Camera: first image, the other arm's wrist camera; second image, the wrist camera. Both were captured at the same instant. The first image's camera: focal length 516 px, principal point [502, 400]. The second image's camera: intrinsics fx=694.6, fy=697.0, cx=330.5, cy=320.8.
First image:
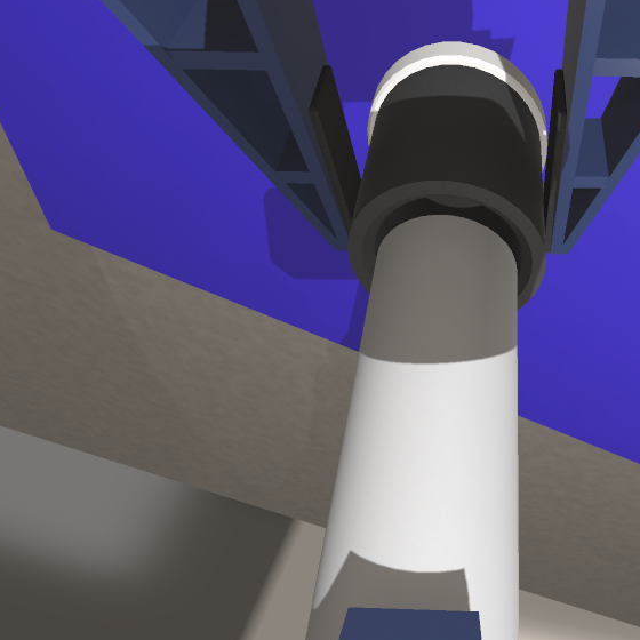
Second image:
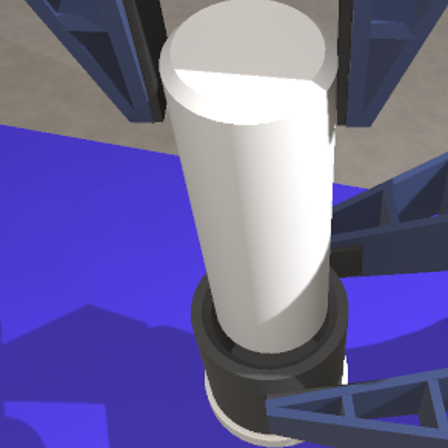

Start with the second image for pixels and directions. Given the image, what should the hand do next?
It's lined up and straight, so push it straight in.
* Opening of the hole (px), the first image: [448, 265]
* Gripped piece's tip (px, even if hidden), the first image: [448, 264]
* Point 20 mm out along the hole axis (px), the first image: [441, 346]
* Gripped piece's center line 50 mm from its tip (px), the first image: [426, 506]
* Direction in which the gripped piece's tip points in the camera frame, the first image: [0.01, -0.86, 0.51]
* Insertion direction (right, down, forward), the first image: [0.01, -0.86, 0.51]
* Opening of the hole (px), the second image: [270, 307]
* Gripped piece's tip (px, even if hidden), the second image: [272, 307]
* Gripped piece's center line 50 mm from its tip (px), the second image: [259, 169]
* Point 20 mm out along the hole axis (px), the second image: [265, 262]
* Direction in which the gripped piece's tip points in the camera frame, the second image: [-0.03, 0.49, 0.87]
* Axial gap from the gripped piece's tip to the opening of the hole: 0.1 mm
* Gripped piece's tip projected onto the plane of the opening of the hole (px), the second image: [272, 307]
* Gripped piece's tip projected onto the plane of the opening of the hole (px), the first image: [448, 263]
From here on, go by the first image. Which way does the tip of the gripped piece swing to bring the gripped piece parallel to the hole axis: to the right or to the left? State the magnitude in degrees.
0.0°
